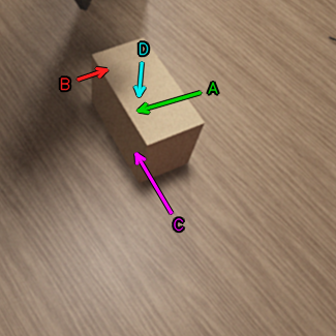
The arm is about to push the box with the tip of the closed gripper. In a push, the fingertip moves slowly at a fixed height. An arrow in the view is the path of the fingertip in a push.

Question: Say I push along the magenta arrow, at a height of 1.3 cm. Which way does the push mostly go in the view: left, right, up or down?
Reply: up

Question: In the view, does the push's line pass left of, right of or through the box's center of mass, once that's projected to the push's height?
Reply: Left of it

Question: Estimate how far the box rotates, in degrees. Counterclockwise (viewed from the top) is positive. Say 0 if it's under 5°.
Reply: -17
